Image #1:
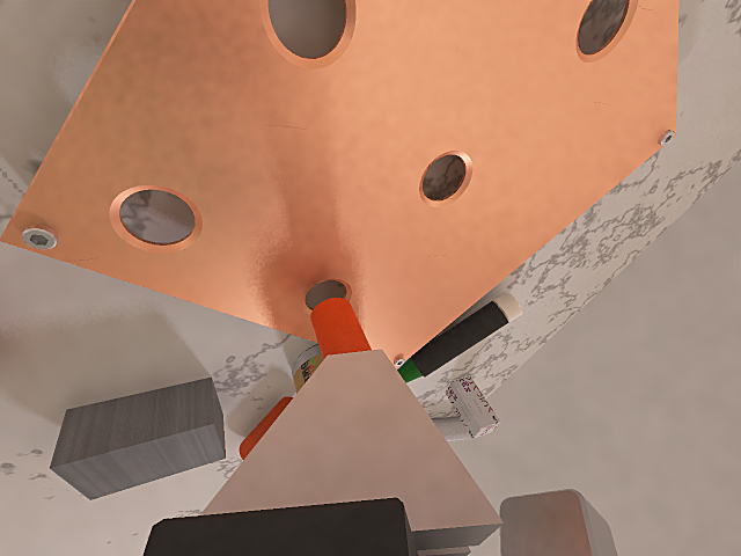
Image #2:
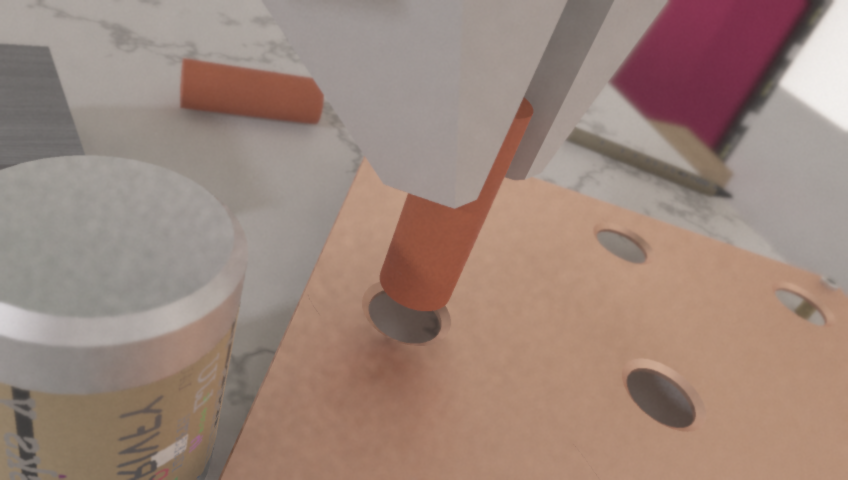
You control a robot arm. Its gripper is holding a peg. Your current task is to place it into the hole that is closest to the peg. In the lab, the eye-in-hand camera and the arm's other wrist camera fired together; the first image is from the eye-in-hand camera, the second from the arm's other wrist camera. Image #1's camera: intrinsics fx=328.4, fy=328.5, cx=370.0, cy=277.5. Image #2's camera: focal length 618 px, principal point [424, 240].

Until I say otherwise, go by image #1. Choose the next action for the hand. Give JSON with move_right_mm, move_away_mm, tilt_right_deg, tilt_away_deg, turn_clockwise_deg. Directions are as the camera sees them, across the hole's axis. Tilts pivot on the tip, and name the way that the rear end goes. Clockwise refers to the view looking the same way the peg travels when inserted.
{"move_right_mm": 0.5, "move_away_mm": 0.0, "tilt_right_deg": 0, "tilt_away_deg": 0, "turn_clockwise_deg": 0}
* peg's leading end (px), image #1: [331, 313]
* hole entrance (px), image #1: [327, 298]
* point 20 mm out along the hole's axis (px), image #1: [343, 340]
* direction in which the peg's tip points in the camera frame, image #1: [-0.36, -0.64, 0.67]
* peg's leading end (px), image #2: [415, 284]
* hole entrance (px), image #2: [407, 310]
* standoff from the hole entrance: 7.2 mm
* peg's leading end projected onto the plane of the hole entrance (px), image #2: [405, 309]
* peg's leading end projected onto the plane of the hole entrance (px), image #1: [326, 299]
